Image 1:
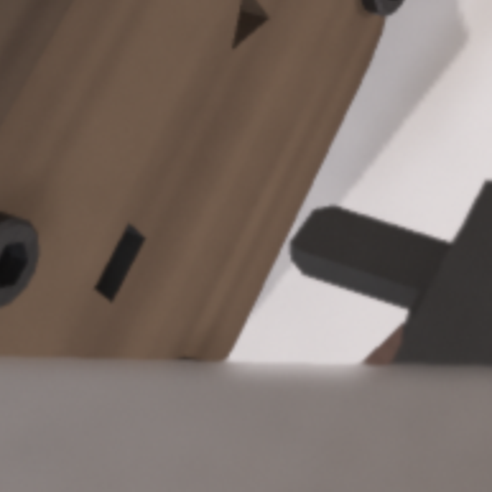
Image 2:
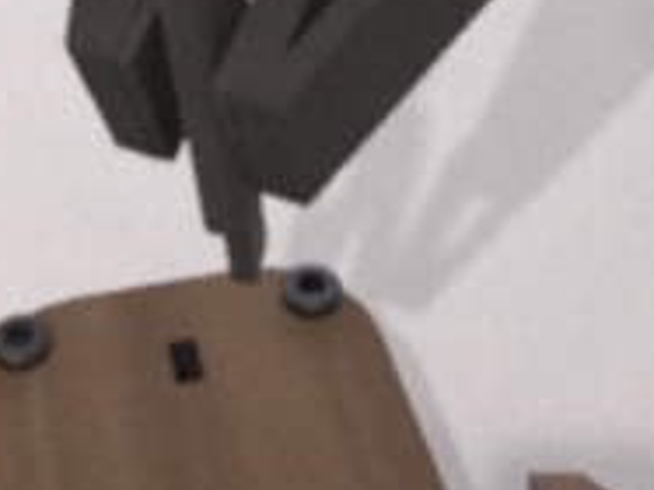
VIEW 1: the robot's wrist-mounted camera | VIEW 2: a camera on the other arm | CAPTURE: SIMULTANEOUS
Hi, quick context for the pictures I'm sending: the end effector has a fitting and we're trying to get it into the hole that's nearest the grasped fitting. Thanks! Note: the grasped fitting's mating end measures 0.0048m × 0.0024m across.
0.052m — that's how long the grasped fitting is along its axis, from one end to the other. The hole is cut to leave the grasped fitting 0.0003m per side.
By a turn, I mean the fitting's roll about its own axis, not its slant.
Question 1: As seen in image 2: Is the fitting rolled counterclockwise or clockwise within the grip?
Counterclockwise
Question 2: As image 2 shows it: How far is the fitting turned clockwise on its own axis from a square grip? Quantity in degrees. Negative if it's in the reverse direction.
-12
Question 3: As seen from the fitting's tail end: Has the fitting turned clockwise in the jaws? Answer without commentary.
No
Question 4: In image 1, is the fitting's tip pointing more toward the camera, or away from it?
Away
